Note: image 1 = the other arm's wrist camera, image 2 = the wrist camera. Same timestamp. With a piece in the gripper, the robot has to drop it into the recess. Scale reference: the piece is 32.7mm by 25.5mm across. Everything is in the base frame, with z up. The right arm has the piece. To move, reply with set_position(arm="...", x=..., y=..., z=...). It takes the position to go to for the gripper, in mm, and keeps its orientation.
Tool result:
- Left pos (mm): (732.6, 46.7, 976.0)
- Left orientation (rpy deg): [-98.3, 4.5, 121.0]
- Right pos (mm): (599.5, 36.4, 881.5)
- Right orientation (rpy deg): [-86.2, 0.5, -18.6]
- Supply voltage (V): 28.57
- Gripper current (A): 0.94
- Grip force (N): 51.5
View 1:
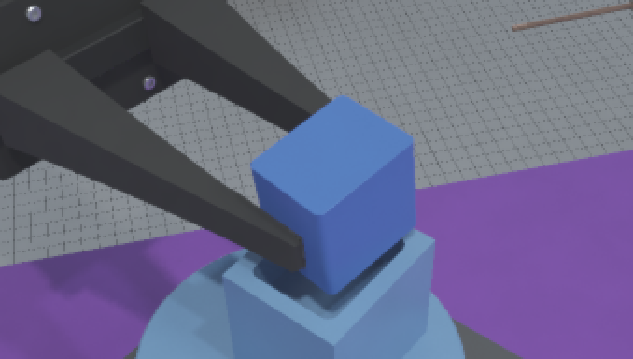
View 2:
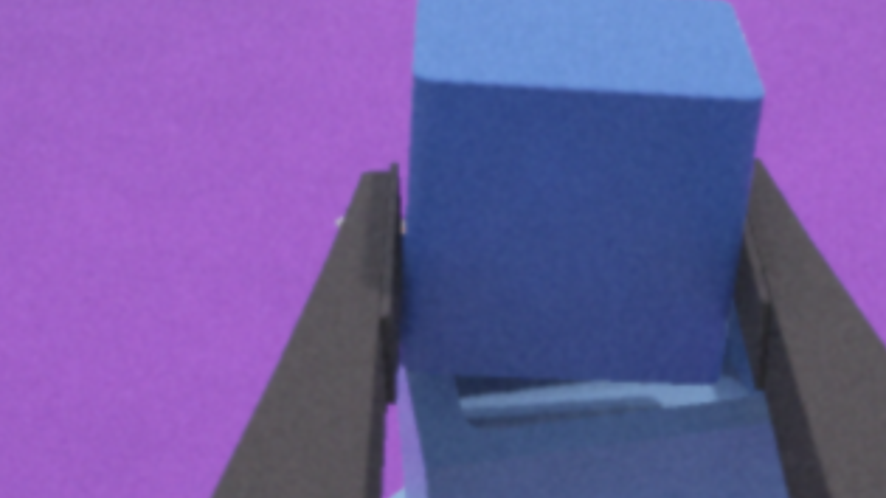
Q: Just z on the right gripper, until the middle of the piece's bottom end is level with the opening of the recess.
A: set_position(arm="right", x=599.5, y=36.4, z=877.4)

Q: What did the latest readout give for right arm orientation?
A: [-86.2, 0.5, -18.6]

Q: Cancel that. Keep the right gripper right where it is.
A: set_position(arm="right", x=599.5, y=36.4, z=881.5)
